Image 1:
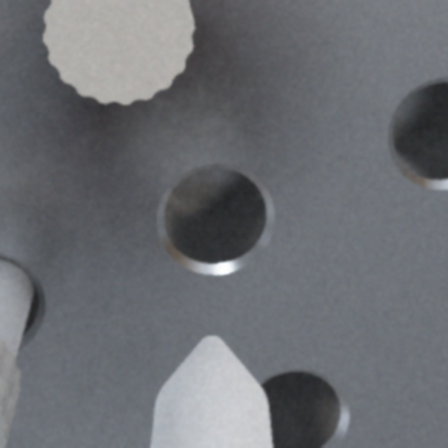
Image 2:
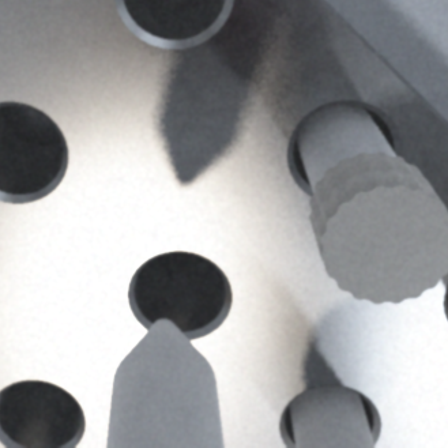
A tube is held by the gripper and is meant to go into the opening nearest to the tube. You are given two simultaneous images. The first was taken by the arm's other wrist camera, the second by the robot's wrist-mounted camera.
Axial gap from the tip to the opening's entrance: 19.2 mm
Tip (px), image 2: [163, 329]
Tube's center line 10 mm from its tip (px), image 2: [164, 377]
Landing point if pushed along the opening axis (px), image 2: [169, 253]
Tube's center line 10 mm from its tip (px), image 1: [211, 401]
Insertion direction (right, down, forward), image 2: [0.05, -0.28, 0.96]
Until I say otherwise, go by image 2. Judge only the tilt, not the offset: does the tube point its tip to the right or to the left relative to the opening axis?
Left
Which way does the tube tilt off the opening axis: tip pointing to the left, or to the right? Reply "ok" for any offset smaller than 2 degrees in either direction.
Left
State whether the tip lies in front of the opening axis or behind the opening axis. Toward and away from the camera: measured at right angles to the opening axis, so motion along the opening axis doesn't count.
In front
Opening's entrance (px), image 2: [179, 296]
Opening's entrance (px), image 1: [216, 219]
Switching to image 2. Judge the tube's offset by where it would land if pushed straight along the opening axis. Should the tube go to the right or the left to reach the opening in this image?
The right
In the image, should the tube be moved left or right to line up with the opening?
Right
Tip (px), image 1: [211, 346]
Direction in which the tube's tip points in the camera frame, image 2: [0.00, -0.22, 0.98]
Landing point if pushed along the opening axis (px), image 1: [202, 270]
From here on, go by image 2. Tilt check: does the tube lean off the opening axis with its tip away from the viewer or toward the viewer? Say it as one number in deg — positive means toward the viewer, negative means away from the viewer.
-4
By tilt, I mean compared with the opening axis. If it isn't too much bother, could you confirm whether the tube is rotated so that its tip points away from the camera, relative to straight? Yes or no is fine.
Yes
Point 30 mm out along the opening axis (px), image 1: [237, 338]
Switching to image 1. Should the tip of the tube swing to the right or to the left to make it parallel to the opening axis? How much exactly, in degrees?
5 degrees left
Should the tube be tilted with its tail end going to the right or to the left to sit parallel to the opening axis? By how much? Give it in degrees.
5 degrees right
